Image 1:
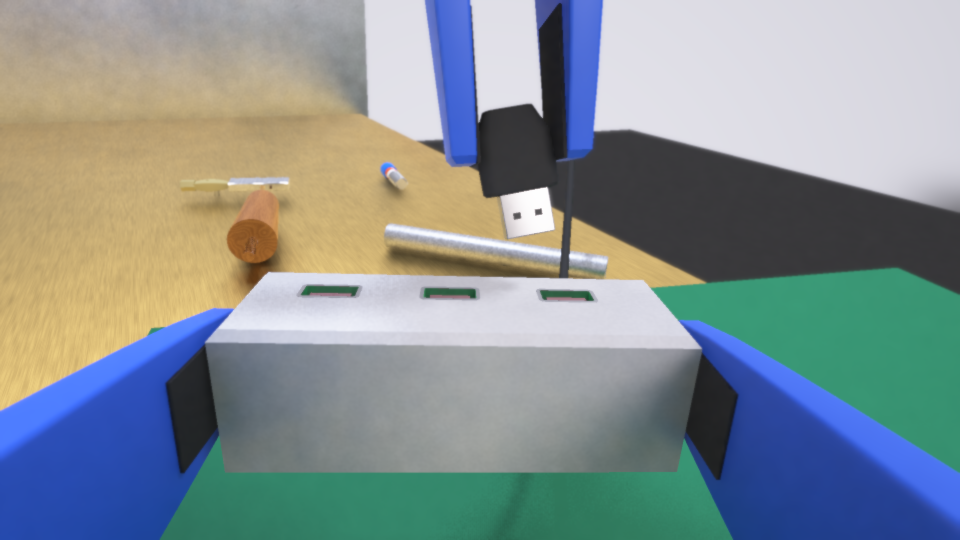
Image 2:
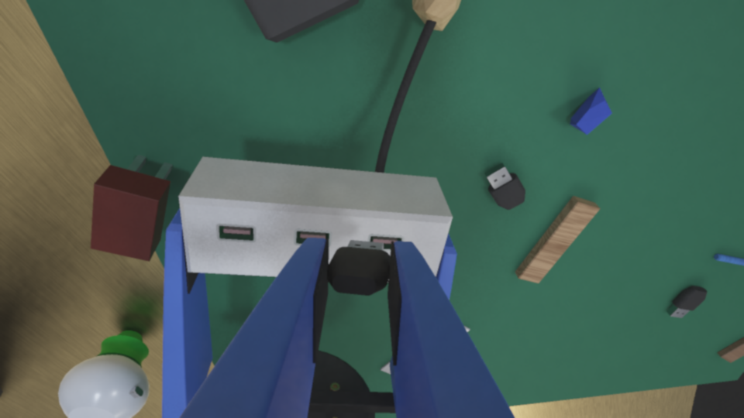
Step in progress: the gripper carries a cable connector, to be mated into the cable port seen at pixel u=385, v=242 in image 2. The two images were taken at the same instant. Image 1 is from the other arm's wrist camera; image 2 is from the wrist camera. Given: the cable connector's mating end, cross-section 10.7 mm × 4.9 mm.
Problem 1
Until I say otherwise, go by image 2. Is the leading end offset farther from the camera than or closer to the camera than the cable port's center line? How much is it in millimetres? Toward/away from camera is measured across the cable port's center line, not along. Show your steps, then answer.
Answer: Image 2: leading end at (366, 248), cable port at (385, 242)
Image 1: leading end at (529, 234), cable port at (566, 295)
Let g be the gap along the axis, d the offset away from image 2's camera, and s the offset to the right in image 2
s ≈ -6.4 mm
In image 2 it looks 0.8 mm out along the axis: 0.61 g + 0.79 d + 0.03 s = 0.8
In image 1 it looks 12.3 mm out along the axis: 0.92 g - 0.35 d + 0.18 s = 12.3
Solving: g = 11.7 mm, d = -7.8 mm
Answer: 7.8 mm closer
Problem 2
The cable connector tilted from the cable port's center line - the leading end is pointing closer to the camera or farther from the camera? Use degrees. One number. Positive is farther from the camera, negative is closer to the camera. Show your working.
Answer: Leading end at (366, 248)
20 mm back along its center line: (357, 273)
If it were straight, that would be at (370, 293)
The difference has a component of 17.6 px closer to the camera
At about 2.73 px/mm, that's 17.6 / 2.73 = 6.4 mm
Its rear end leans asin(6.4 / 20) = 19° that way, so its leading end points farther from the camera
Answer: 19
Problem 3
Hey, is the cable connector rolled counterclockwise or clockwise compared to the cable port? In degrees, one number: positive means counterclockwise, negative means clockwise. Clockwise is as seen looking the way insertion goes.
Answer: 4
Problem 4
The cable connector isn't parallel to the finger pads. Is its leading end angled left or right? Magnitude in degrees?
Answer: 7 degrees right
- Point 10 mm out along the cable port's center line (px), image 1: (571, 251)
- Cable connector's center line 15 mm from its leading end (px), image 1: (517, 166)
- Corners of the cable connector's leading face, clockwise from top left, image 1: (504, 239), (550, 230), (555, 230), (507, 239)
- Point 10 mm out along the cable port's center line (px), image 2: (388, 261)
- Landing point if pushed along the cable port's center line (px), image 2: (364, 227)
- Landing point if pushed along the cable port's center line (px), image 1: (525, 284)
